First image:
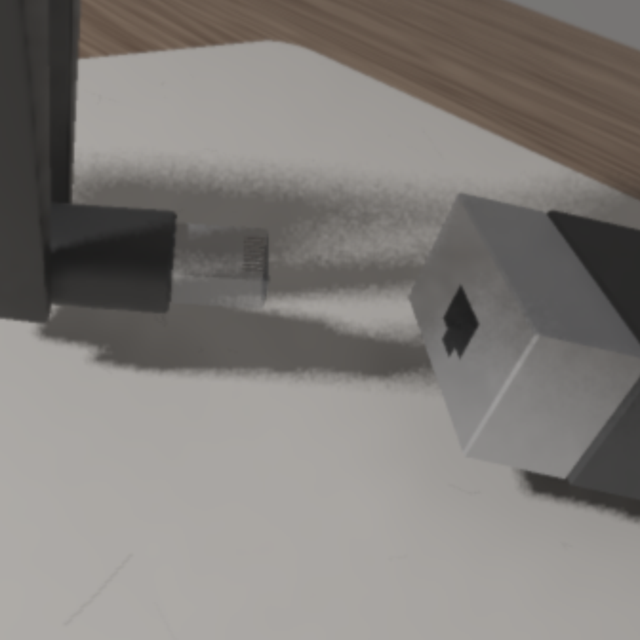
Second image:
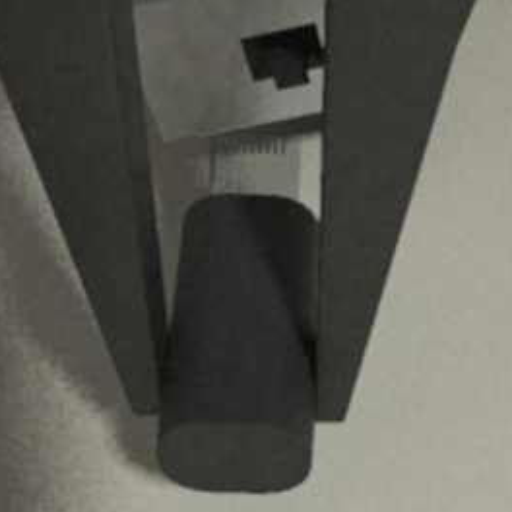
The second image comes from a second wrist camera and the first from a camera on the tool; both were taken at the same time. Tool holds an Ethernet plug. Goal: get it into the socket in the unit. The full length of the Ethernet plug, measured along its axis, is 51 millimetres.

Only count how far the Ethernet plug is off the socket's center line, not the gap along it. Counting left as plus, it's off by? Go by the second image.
1.0 mm
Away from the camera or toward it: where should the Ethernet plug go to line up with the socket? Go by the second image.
Away from it
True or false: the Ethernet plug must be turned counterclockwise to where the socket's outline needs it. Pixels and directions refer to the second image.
True
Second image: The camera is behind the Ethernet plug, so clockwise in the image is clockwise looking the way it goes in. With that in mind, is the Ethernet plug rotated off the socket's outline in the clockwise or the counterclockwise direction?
It's rotated off in the clockwise direction.
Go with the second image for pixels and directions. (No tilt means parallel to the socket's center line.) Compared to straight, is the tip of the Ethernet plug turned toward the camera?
Yes
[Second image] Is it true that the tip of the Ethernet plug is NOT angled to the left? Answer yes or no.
no
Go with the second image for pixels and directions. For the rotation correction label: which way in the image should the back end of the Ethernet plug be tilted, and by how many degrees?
Left, 4°
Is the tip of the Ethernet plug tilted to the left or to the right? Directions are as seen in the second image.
The tip is tilted to the left.
